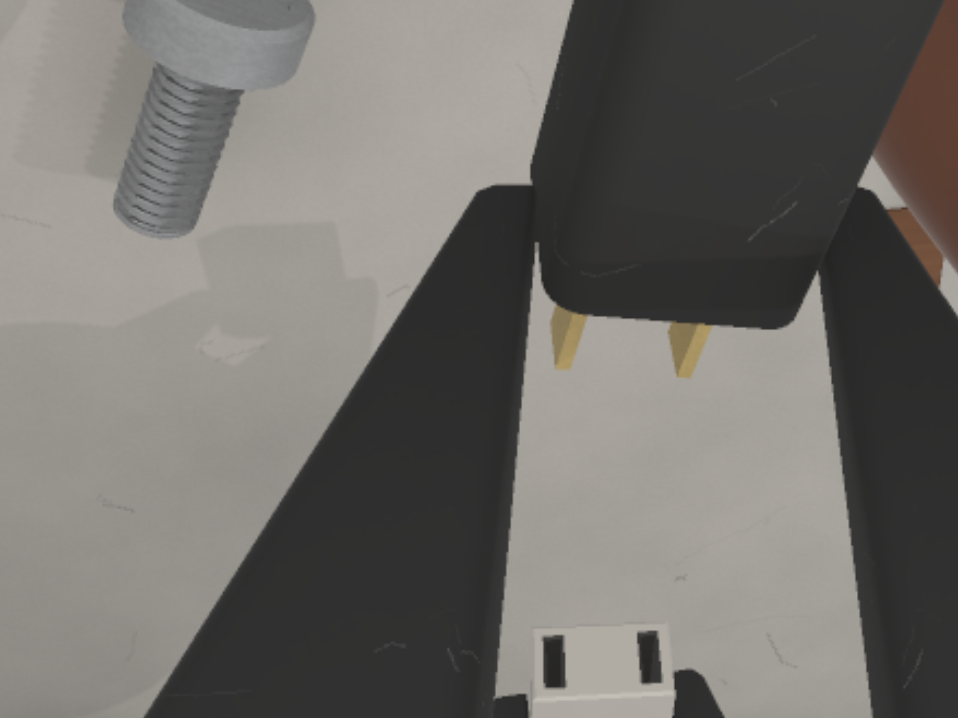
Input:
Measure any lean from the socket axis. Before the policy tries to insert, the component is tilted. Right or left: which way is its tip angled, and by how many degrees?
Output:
Left, 11 degrees
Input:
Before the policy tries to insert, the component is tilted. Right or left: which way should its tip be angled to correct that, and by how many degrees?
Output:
Right, 11 degrees
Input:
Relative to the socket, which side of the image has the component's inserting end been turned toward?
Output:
Left
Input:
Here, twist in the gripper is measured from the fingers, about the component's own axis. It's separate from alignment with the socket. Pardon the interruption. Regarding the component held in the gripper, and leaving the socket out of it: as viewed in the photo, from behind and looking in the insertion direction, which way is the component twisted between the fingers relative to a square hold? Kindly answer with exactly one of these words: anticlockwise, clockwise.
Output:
anticlockwise
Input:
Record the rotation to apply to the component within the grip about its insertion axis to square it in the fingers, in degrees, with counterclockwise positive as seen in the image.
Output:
-8°
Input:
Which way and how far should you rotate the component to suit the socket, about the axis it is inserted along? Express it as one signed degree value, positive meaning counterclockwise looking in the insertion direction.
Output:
-3°
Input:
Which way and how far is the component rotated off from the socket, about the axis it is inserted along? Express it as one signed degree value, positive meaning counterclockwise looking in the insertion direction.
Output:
+3°
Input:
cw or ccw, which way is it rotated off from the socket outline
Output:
ccw
